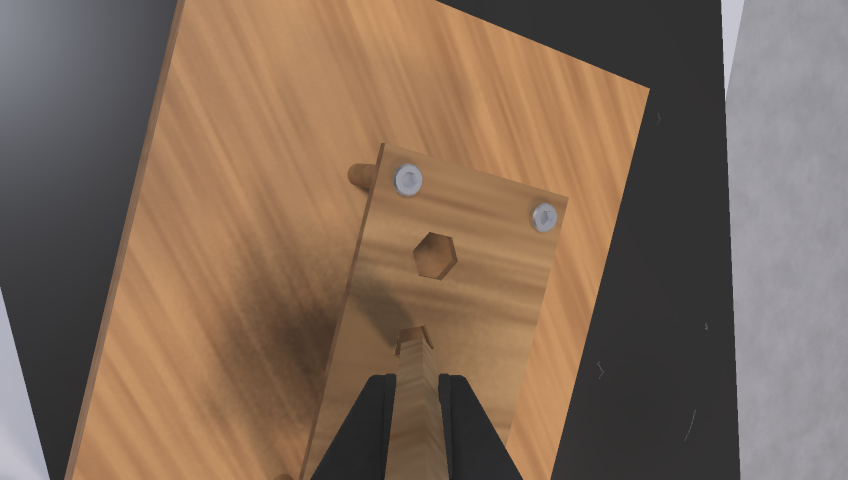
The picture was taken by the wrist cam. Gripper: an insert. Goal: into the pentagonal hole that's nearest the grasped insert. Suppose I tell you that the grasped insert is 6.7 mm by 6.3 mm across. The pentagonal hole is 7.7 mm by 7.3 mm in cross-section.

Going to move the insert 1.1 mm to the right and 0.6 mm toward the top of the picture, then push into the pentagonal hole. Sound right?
No. Swing the insert's tail end 23.4° to the right and 4.4° toward the bottom of the picture, pivoting on its tip. Turn it 13.9° clockwise, as seen from its tail end. Then make that move, and push it straight in.
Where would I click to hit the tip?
(416, 354)
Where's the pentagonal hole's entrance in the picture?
(413, 344)
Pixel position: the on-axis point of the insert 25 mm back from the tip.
(415, 392)
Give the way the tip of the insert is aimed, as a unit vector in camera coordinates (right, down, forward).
[-0.01, -0.06, 1.00]
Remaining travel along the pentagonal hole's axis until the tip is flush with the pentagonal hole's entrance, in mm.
3.9 mm
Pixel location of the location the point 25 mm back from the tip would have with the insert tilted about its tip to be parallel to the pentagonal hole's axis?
(481, 400)
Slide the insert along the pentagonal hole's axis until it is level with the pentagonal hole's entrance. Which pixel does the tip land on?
(408, 348)
